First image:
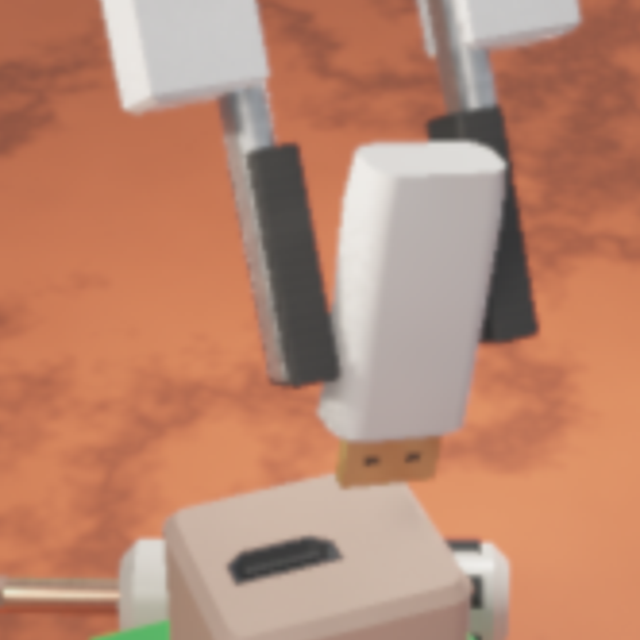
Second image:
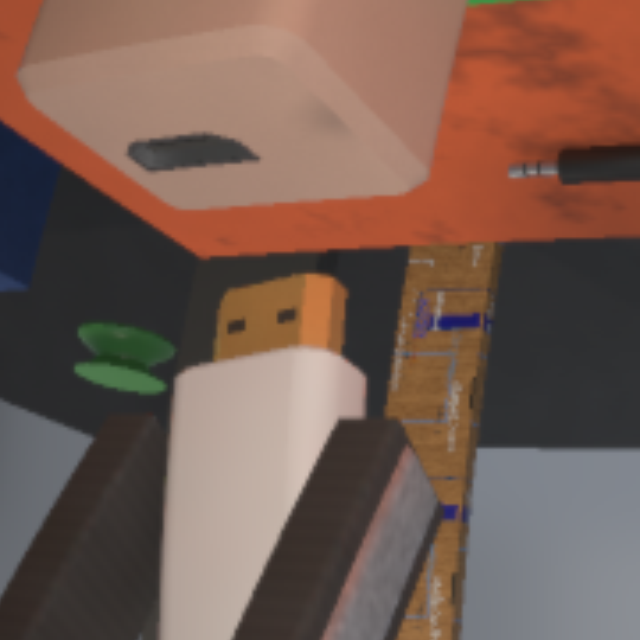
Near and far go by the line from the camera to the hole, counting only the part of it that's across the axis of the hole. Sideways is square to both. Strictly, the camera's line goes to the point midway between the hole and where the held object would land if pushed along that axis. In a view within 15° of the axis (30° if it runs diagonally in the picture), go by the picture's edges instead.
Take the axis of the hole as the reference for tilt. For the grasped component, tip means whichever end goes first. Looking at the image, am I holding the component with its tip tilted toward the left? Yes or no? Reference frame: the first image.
Yes

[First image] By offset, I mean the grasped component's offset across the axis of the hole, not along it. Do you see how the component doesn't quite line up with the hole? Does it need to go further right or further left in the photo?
It needs to go further left.

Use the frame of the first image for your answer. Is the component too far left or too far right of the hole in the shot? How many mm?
Right, 14.0 mm

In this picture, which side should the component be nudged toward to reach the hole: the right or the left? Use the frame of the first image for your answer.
It should be nudged toward the left.

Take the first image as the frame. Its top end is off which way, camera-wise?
Away from the camera.

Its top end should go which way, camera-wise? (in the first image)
Toward the camera.
